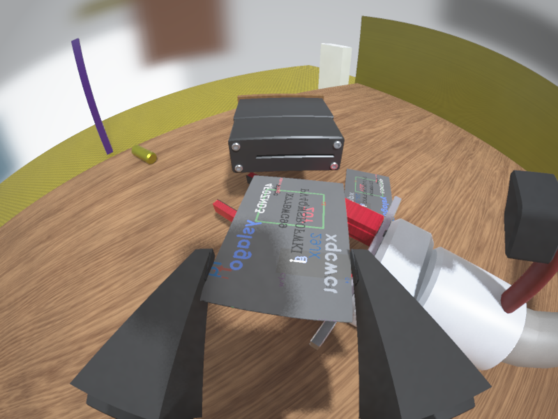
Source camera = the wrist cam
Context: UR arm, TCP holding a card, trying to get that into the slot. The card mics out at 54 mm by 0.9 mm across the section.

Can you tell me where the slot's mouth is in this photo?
(295, 155)
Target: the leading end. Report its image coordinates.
(298, 179)
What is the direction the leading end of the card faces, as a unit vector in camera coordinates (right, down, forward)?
[0.16, -0.62, 0.77]
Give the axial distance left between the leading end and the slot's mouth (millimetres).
29.1
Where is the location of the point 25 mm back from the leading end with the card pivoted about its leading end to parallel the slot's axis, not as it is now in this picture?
(303, 208)
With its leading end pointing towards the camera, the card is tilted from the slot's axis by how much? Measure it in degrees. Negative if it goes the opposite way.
-8
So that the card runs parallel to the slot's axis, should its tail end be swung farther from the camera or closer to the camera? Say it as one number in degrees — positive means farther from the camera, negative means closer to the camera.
8
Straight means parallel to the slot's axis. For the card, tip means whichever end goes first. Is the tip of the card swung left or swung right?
It's swung right.
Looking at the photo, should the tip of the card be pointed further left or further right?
It should be pointed further left.
